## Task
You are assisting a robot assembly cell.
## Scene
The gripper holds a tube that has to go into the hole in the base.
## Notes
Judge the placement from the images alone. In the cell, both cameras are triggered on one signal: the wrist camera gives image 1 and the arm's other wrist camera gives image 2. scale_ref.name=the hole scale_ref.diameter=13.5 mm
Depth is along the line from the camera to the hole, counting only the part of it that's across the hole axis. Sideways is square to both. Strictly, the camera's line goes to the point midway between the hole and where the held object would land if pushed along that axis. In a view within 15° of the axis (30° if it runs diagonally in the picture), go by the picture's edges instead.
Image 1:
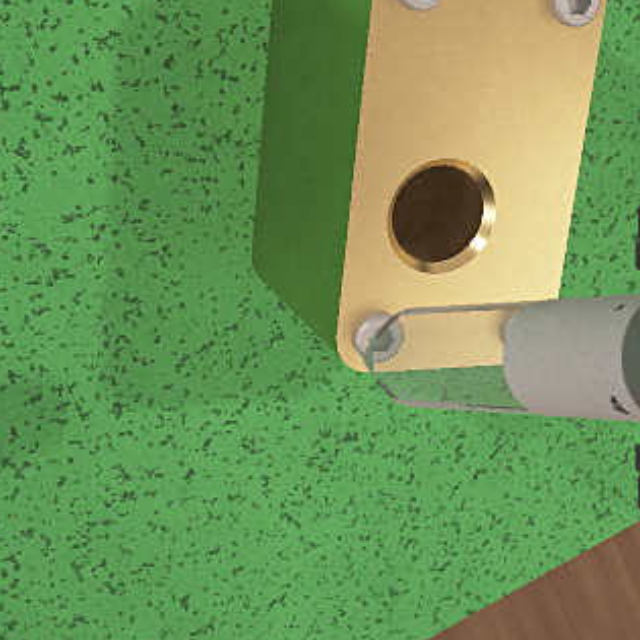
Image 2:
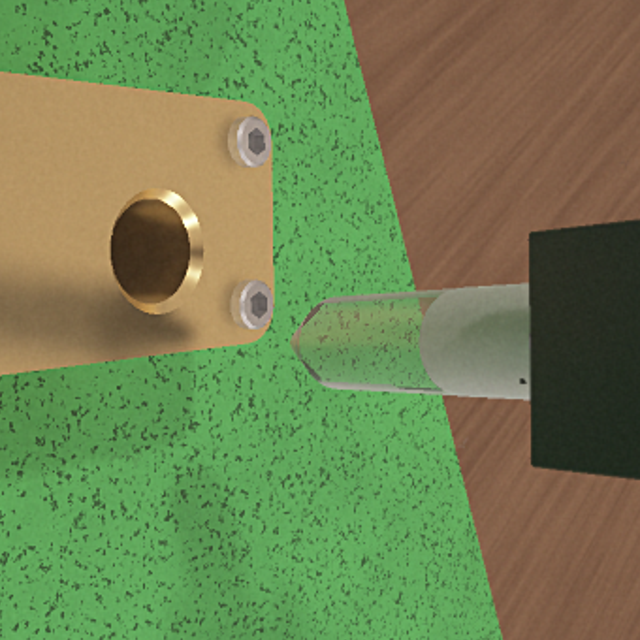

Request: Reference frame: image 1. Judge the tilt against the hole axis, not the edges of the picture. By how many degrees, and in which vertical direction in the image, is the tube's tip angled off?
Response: 20° down
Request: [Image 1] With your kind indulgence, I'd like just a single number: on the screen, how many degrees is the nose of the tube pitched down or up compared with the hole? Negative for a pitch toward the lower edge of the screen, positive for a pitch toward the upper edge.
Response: -20°
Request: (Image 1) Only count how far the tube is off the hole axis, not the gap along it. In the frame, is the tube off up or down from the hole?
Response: down
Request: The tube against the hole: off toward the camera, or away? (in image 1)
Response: toward the camera
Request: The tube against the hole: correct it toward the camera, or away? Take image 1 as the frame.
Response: away
